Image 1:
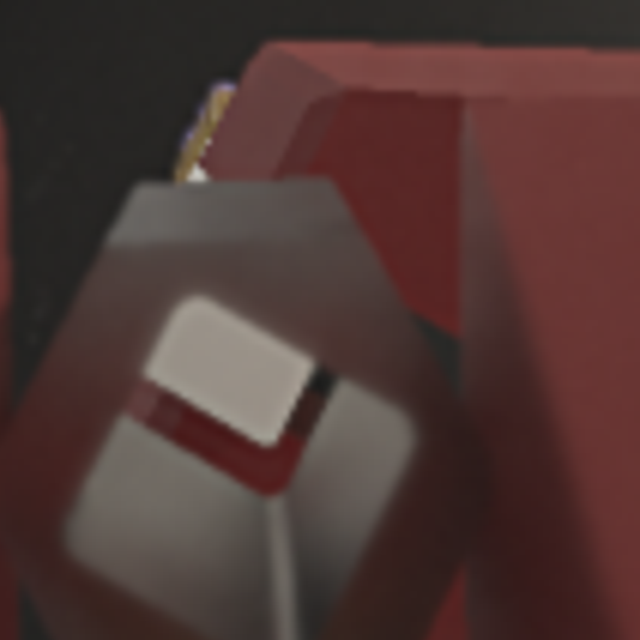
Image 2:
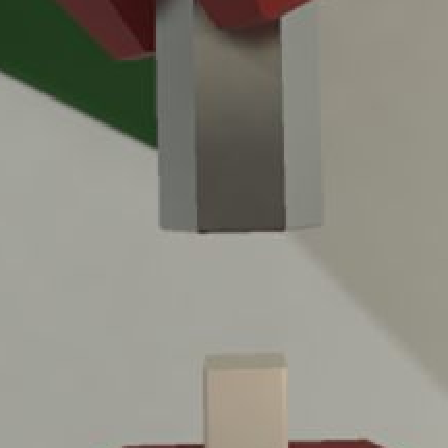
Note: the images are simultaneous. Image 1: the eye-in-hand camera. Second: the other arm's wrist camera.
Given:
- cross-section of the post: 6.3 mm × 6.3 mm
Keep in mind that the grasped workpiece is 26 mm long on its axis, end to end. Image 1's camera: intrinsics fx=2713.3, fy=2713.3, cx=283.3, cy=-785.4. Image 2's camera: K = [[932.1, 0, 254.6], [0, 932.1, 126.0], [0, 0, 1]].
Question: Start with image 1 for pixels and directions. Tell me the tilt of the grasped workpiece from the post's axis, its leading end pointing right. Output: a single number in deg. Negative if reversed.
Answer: 0.0
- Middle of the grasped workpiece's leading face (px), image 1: [237, 358]
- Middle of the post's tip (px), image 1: [238, 325]
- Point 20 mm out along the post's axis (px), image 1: [239, 397]
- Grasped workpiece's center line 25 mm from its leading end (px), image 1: [239, 480]
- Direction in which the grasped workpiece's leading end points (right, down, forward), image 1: [-0.02, 0.28, 0.96]
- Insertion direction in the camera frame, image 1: [-0.02, 0.28, 0.96]
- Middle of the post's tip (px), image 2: [244, 361]
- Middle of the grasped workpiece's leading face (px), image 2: [241, 228]
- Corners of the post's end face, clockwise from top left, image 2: [205, 354], [283, 352], [286, 368], [202, 370]
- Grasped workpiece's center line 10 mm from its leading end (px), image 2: [238, 103]
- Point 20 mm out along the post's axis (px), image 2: [238, 107]
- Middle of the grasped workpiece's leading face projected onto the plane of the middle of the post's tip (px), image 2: [244, 360]
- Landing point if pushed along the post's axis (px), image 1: [237, 324]
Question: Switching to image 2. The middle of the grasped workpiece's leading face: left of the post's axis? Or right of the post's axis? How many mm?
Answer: 0.0 mm
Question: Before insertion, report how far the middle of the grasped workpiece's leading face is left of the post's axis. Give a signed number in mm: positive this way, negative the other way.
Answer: 0.0
